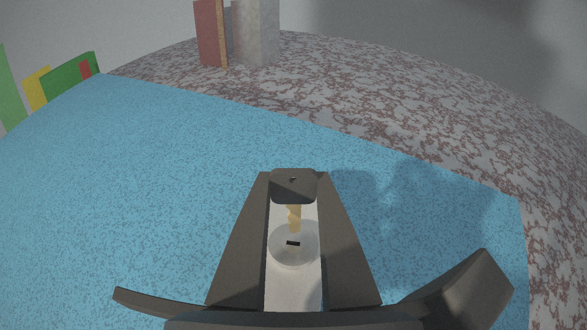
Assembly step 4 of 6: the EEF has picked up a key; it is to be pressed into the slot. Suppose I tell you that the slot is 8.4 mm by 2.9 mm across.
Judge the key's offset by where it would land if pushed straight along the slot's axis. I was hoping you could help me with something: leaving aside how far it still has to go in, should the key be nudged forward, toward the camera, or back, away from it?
forward
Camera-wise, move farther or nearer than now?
Nearer
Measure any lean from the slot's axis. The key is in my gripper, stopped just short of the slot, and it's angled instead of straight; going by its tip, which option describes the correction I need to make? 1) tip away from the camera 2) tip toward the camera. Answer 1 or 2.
2
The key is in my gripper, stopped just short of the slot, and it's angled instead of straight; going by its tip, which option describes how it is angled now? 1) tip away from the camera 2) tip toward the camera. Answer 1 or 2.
1
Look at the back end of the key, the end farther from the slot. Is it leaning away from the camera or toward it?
Toward it
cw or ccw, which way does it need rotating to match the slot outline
cw
